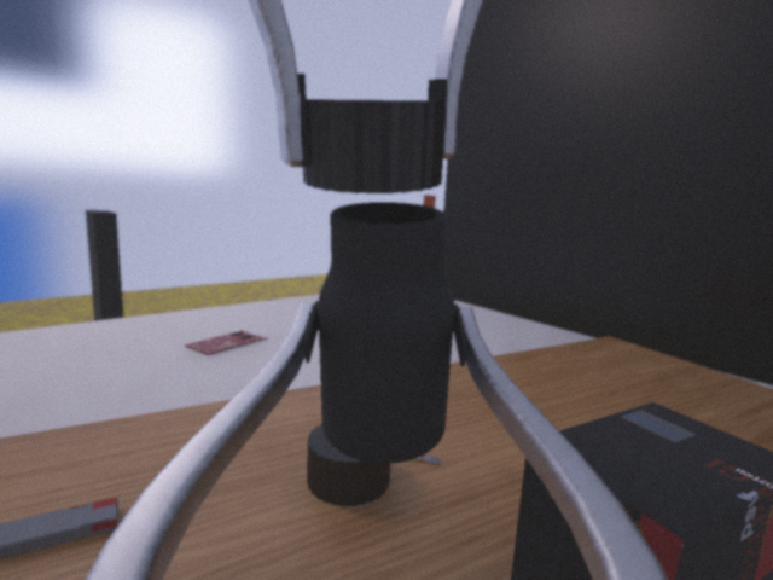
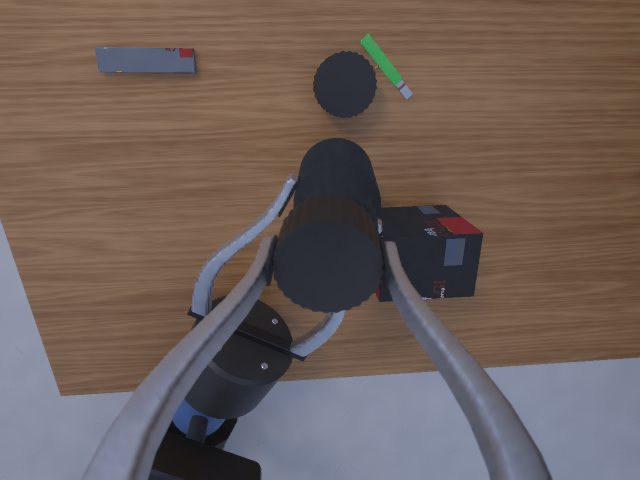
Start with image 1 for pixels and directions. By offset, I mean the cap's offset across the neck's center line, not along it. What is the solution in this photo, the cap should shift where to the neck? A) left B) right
B

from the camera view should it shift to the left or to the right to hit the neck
to the right

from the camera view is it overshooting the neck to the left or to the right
to the left
